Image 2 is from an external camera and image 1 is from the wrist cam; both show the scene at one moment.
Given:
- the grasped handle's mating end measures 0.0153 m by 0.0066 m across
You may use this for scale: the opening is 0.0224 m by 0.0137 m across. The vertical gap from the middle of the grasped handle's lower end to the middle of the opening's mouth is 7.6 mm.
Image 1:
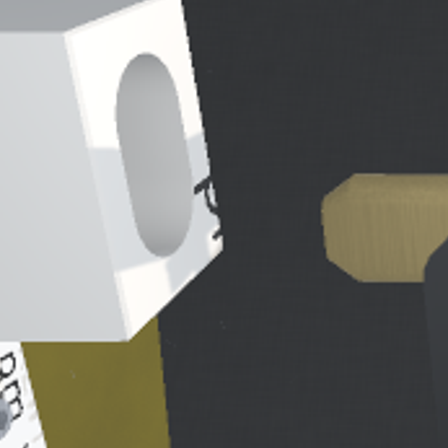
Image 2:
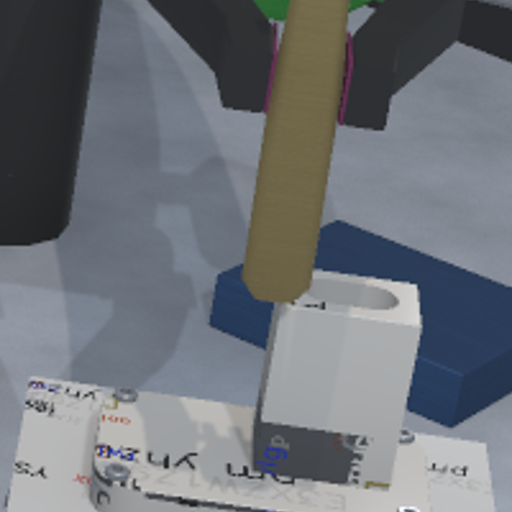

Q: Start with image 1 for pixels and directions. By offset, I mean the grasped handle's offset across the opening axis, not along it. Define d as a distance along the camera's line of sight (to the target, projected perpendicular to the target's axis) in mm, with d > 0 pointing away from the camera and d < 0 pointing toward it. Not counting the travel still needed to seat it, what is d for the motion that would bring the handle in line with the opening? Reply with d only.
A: -31.3
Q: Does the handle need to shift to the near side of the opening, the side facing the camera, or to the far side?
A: near
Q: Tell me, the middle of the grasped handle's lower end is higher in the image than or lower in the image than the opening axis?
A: Lower
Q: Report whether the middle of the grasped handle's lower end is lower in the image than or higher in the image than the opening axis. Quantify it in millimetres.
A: Lower, 8.7 mm
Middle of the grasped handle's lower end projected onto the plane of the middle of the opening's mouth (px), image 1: [272, 228]
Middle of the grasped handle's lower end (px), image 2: [273, 298]
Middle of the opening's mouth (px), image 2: [350, 294]
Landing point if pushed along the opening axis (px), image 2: [268, 329]
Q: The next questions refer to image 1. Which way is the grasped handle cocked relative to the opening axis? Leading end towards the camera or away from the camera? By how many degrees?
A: 0 deg
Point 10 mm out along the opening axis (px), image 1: [250, 156]
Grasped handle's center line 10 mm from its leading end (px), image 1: [402, 228]
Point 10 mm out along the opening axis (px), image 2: [358, 254]
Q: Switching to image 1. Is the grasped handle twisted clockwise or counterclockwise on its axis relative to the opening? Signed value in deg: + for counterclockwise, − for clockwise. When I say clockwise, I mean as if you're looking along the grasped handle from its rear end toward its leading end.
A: 0
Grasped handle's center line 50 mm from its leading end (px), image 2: [306, 86]
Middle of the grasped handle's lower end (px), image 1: [328, 227]
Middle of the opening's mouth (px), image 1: [157, 156]
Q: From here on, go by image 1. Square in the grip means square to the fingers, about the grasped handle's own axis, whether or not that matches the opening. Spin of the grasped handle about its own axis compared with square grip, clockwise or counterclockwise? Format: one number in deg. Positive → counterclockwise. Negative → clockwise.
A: 0
